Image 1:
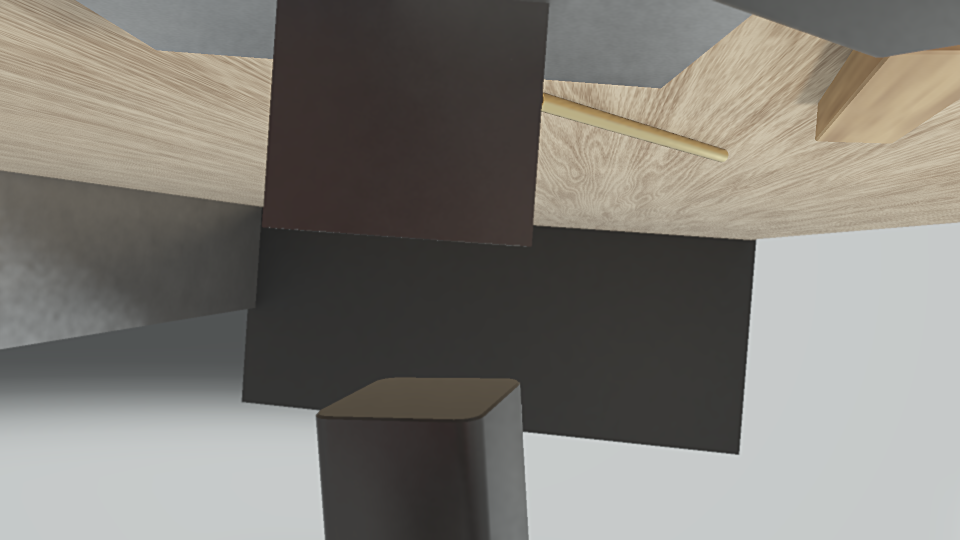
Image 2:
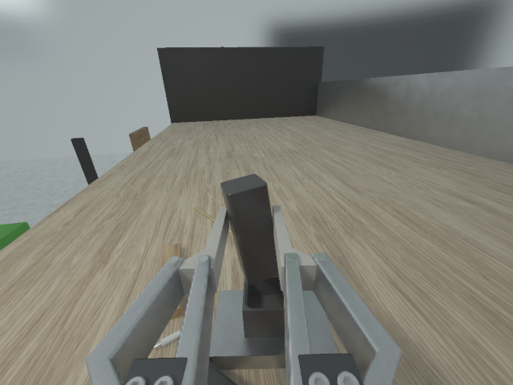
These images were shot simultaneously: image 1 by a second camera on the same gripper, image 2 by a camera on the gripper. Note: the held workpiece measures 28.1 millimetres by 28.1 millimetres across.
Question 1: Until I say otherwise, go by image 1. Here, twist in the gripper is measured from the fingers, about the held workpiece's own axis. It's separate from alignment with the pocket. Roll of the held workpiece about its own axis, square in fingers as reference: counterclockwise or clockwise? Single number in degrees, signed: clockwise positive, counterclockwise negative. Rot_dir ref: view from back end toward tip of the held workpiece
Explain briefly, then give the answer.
Across its tip, its midline runs from (347, 394) to (503, 397)
Square in the fingers, that would run from (339, 401) to (506, 390)
So it's rolled about 18° counterclockwise
=> -18

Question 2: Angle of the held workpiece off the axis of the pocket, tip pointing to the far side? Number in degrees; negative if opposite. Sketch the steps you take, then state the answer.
If it were straight, the held workpiece would be seen about 101° from end-on
It's seen about 103° from end-on
Its back end leans 103 - 101 = 2° to the far side, so its tip points to the near side
=> -2

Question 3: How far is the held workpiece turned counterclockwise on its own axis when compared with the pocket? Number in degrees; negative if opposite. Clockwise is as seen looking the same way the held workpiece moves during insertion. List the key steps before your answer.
Across its tip, its midline runs from (347, 394) to (503, 397)
Matched to the pocket, that would run from (339, 401) to (506, 390)
So it's rolled about 18° counterclockwise
=> 18

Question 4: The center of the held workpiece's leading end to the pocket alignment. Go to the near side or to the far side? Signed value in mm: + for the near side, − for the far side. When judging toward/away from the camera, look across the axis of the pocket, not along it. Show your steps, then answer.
Image 1: tip at (422, 395), pocket at (407, 237)
Image 2: tip at (259, 268), pocket at (265, 290)
Let g be the gap along the axis, d the offset away from image 1's camera, and s the offset to the right in image 1
s ≈ 4.4 mm
In image 1 it looks 26.3 mm out along the axis: 1.0 g = 26.3
In image 2 it looks 16.5 mm out along the axis: 0.65 g + 0.76 d + 0.02 s = 16.5
Solving: g = 26.3 mm, d = -0.9 mm
=> -0.9

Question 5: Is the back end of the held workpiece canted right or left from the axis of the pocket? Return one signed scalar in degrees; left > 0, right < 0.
-8

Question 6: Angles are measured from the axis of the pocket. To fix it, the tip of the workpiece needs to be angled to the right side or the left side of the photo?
It needs to be angled to the right side.

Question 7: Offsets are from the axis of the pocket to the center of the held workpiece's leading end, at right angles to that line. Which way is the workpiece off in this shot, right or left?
It's off to the right.

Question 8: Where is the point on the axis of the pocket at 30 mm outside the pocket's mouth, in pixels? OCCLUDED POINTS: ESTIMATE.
(395, 414)

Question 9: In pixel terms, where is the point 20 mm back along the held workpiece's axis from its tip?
(430, 511)

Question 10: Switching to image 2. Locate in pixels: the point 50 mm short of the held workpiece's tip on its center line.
(249, 215)

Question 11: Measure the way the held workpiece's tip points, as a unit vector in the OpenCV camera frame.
[0.16, 0.91, 0.39]

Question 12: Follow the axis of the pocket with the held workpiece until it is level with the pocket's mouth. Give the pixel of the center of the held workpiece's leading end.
(260, 290)

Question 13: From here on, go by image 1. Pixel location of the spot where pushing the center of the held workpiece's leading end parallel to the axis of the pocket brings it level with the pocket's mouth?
(434, 239)
